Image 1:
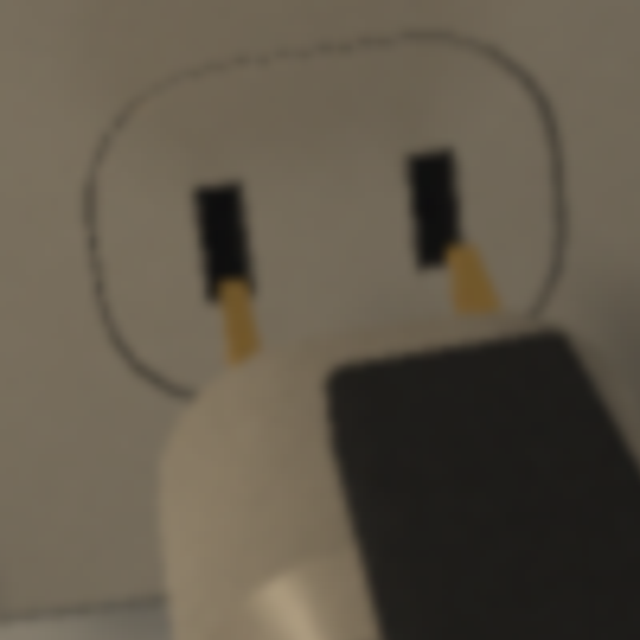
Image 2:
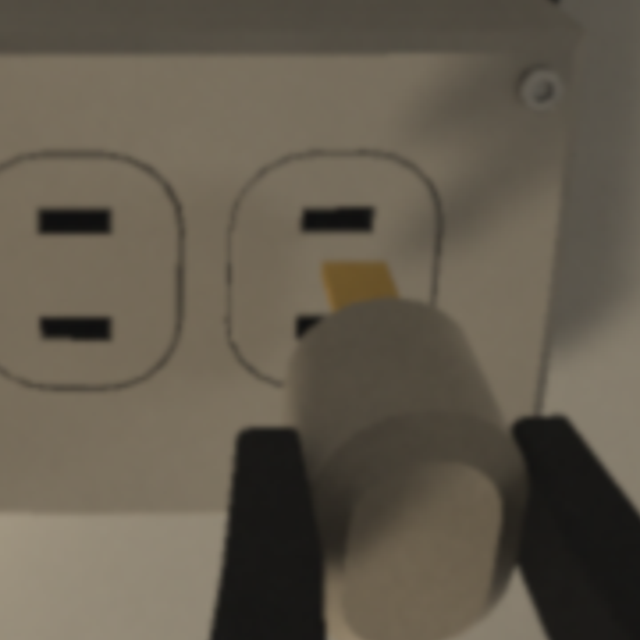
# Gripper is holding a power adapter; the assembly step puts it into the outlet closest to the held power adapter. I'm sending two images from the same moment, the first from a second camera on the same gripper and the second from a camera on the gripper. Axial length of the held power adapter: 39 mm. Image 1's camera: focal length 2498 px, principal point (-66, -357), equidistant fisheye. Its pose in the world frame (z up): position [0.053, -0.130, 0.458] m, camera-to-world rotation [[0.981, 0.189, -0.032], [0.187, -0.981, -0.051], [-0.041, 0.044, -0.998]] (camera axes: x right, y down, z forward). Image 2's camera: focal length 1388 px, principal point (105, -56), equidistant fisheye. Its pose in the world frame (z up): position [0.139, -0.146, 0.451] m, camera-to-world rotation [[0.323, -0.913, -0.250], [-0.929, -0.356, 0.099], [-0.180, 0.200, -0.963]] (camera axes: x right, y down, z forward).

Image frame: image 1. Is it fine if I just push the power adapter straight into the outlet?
Yes. It's lined up and straight, so slide it straight in.
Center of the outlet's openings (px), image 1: (330, 227)
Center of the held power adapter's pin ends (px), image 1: (351, 311)
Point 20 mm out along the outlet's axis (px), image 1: (380, 388)
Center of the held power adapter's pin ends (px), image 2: (348, 323)
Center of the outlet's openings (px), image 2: (334, 274)
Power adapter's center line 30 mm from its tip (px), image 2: (400, 492)
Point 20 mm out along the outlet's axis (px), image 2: (362, 364)
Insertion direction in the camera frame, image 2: [0.02, -0.20, 0.98]
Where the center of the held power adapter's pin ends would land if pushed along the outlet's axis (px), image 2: (333, 276)
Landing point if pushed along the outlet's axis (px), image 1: (325, 226)
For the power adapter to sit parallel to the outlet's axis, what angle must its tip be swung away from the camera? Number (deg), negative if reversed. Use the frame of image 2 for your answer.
0
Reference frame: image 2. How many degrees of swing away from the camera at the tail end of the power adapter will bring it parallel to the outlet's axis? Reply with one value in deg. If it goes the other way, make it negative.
0
